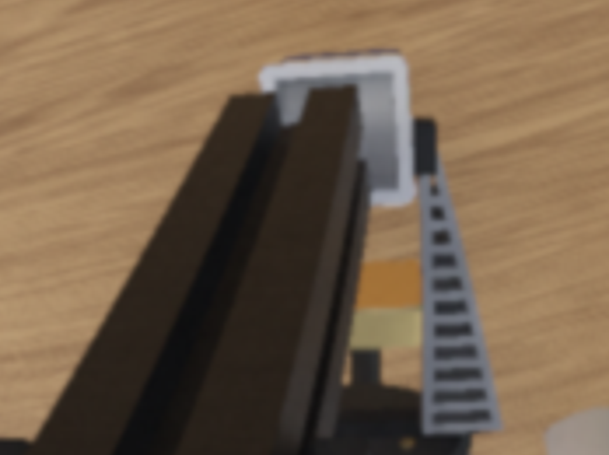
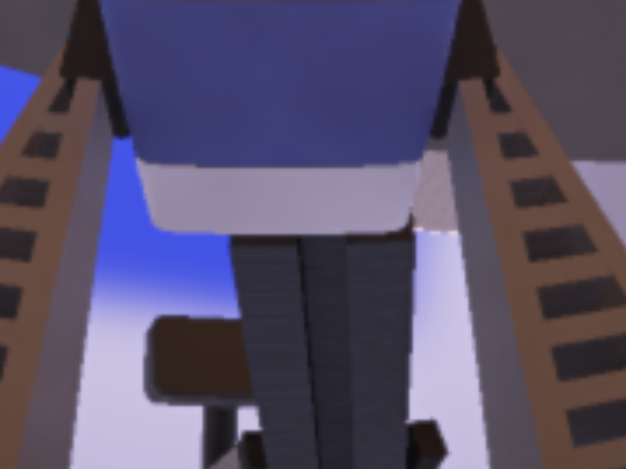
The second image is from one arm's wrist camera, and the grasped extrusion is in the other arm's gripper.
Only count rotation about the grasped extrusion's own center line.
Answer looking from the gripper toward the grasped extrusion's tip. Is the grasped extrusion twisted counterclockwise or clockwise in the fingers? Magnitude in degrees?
counterclockwise, 12 degrees
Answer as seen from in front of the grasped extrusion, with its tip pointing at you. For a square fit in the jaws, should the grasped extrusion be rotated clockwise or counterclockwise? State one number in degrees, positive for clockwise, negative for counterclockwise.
-12
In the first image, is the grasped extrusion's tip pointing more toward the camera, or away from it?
away
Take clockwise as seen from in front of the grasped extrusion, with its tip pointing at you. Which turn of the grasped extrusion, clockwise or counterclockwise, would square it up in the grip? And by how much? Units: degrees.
counterclockwise, 12 degrees
